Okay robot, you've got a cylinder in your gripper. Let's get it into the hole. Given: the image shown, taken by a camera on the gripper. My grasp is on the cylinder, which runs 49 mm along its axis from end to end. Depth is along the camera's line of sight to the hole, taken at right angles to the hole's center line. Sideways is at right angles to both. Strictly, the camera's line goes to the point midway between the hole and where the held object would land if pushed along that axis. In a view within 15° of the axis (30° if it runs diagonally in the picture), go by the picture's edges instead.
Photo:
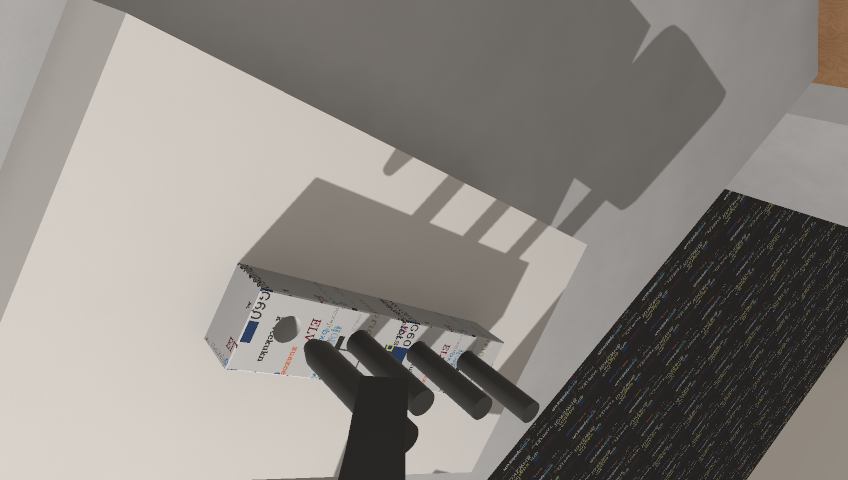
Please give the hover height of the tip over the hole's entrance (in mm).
12 mm

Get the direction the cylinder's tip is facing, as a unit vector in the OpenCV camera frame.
[-0.59, -0.33, 0.73]

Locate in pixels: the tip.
(311, 346)

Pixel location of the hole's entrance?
(287, 329)

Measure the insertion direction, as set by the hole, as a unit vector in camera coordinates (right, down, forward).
[-0.59, -0.36, 0.72]

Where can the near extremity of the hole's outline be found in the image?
(279, 320)

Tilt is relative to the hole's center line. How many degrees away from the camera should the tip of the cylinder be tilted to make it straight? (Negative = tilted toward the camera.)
-2°

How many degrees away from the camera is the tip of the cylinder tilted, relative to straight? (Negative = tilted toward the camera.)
2°

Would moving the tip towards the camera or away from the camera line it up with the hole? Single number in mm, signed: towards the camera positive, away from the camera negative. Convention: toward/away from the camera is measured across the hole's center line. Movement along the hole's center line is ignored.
1
